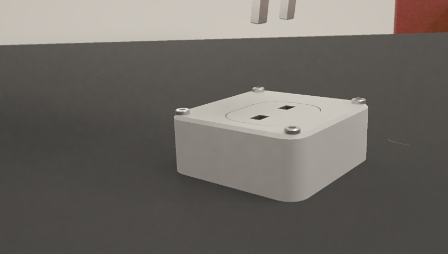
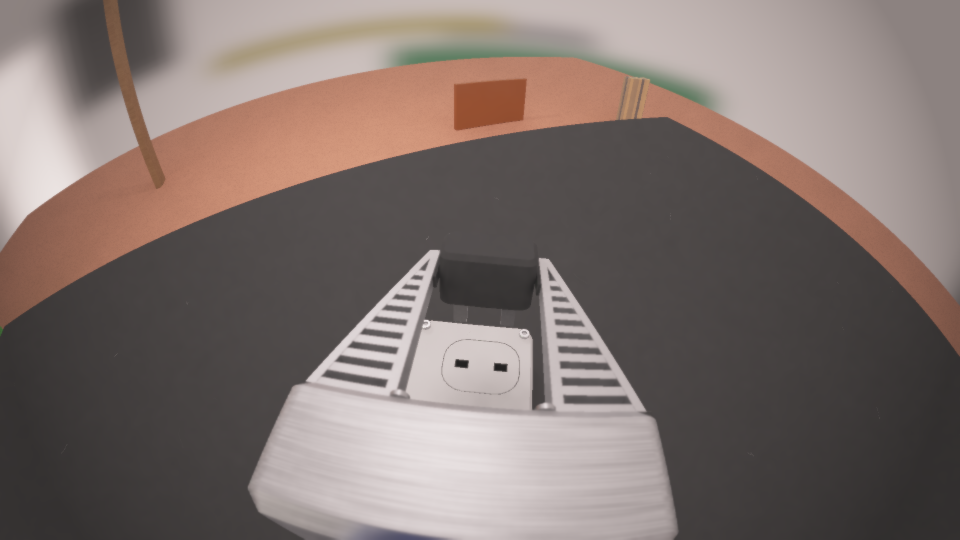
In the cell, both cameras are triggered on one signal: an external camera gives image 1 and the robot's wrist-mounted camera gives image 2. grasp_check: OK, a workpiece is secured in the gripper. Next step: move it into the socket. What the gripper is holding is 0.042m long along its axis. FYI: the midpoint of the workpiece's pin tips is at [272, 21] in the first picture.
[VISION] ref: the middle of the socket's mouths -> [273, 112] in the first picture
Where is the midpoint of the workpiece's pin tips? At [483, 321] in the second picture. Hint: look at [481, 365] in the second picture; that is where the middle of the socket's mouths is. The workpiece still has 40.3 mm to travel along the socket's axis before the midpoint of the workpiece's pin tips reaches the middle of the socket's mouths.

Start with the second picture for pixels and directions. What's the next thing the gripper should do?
Swing the workpiece's rear end 8° closer to the camera, pivoting on its leading end. Then push it straight in.
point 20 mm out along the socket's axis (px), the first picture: [273, 68]
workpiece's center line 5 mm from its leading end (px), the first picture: [274, 9]
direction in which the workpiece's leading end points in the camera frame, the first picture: [-0.07, 0.93, 0.36]
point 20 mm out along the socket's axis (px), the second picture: [482, 345]
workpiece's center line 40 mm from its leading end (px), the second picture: [489, 249]
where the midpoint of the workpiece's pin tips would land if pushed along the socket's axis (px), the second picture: [480, 365]
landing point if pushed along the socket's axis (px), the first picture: [273, 112]
